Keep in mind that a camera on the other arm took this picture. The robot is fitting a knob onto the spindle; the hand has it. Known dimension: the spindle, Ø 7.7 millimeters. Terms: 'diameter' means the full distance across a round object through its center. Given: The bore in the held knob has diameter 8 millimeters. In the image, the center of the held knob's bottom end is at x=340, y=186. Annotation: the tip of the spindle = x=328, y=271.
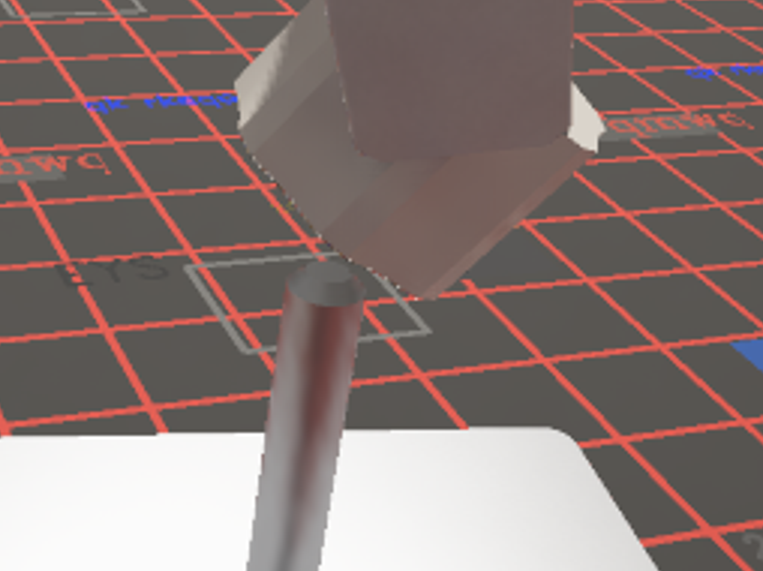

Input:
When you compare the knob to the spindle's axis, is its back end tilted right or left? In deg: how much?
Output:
right, 34°
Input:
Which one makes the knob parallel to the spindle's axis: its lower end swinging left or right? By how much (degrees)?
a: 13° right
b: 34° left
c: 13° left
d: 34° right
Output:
d
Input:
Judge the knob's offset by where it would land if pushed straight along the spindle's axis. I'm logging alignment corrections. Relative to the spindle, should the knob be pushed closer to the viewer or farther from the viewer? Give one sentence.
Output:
It should be pushed closer to the viewer.
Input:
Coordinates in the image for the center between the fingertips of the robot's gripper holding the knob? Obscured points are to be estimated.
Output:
x=455, y=80
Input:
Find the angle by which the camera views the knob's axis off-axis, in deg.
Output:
71°
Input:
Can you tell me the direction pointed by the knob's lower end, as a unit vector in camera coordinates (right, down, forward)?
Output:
[-0.64, 0.65, 0.41]
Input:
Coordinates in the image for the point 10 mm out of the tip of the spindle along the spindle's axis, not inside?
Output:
x=342, y=177
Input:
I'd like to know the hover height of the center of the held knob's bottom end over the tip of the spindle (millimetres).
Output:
8.0 mm
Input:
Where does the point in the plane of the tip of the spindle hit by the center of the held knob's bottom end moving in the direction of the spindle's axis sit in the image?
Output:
x=329, y=260
